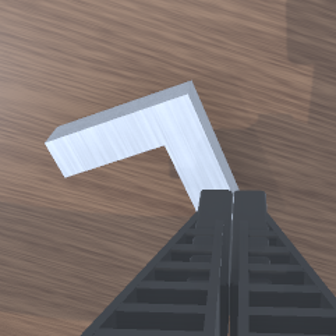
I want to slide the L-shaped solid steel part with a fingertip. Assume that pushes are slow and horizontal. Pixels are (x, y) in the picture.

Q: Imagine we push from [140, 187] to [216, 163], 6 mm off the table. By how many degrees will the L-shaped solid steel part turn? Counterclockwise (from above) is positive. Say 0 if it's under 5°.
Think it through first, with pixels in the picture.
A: In the picture, it goes mostly right.
The center of mass is at [167, 155].
The push's line passes below the center of mass.
Pushing right, below the center of mass, turns it counterclockwise.
Answer: 21
